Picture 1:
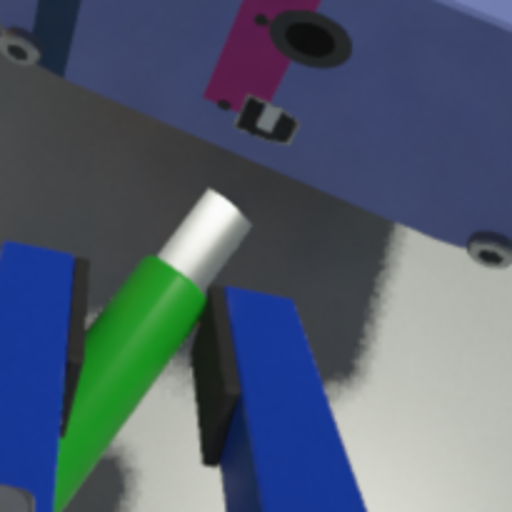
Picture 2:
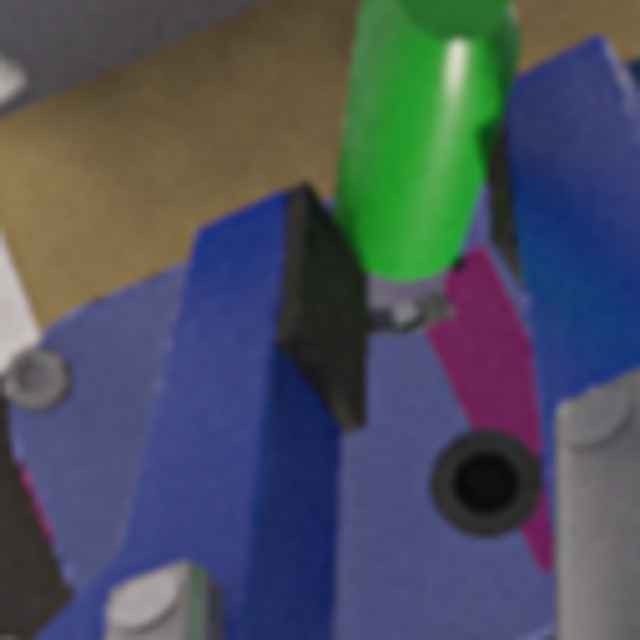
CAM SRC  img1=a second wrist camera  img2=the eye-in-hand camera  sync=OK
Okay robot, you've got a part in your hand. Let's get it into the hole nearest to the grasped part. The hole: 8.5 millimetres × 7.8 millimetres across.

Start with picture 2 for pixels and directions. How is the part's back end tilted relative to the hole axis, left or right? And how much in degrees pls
9 deg right
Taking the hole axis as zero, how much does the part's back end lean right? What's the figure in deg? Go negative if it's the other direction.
9
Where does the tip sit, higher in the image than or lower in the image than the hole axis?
Higher
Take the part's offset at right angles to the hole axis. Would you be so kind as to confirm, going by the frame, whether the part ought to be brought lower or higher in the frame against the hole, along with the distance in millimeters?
Lower, 1 mm
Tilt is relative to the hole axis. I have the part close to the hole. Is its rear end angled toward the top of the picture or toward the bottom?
Top
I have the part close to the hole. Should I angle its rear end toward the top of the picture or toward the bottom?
Bottom
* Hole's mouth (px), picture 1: (267, 122)
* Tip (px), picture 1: (227, 213)
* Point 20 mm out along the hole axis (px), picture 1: (223, 240)
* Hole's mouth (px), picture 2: (395, 291)
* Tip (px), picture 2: (386, 266)
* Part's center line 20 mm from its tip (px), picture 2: (406, 179)
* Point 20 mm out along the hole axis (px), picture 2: (378, 270)
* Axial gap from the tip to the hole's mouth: 1.6 cm
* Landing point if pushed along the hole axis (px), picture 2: (399, 282)
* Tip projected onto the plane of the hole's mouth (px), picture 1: (261, 122)
